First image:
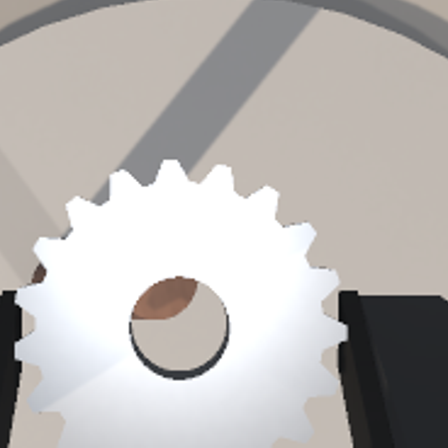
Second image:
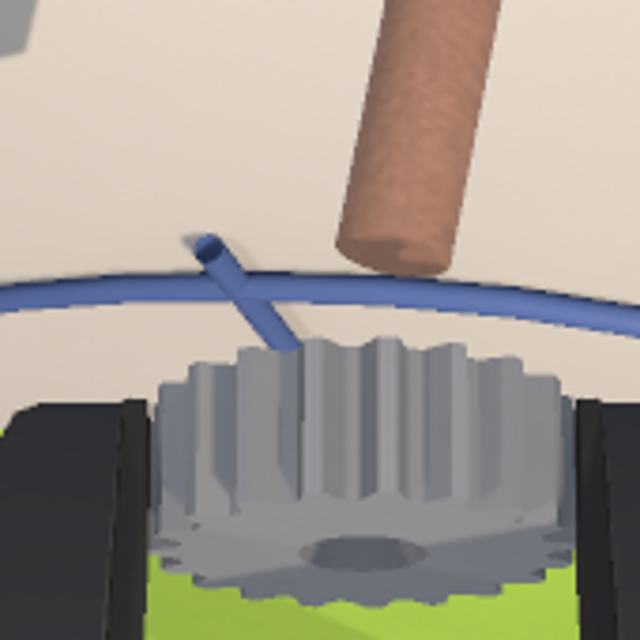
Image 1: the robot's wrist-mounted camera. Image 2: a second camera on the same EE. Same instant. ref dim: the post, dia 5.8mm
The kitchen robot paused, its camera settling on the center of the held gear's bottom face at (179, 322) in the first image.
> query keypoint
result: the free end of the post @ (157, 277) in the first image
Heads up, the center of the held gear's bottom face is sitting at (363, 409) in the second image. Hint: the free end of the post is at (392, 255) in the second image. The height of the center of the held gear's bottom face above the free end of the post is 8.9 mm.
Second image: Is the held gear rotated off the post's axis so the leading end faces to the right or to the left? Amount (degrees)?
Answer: Left, 11°

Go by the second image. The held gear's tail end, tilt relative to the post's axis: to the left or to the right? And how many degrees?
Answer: Right, 11°

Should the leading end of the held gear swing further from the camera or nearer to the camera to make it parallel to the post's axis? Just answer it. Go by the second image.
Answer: Nearer

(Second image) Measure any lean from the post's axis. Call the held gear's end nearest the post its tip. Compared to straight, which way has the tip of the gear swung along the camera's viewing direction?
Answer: Away from the camera

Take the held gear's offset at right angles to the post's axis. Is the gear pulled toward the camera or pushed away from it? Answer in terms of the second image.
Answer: pulled

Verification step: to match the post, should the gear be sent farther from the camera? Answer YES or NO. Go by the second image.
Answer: YES

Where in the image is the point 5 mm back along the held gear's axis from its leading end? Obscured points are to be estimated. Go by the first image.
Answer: (179, 326)

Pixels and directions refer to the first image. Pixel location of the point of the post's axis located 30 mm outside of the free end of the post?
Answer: (258, 269)

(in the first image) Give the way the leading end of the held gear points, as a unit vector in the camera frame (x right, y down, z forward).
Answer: [0.00, 0.20, 0.98]

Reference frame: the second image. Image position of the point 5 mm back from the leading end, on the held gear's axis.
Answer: (363, 509)

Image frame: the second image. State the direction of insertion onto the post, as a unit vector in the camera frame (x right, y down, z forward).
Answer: [0.19, -0.95, 0.24]

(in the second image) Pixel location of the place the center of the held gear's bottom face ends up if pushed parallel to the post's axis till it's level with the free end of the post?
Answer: (397, 235)

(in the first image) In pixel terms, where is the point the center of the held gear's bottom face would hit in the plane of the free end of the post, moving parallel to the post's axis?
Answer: (154, 320)

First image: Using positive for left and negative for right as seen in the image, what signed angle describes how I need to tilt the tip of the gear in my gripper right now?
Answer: 11°

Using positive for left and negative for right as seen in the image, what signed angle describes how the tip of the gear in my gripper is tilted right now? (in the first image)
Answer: -11°

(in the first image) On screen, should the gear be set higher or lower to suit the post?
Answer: higher

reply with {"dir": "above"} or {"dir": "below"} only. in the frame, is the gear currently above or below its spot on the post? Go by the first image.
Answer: {"dir": "below"}

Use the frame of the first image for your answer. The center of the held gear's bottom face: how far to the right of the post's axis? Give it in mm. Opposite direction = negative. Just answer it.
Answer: -0.2

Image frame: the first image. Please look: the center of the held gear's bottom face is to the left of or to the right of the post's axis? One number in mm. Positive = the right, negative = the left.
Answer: -0.2
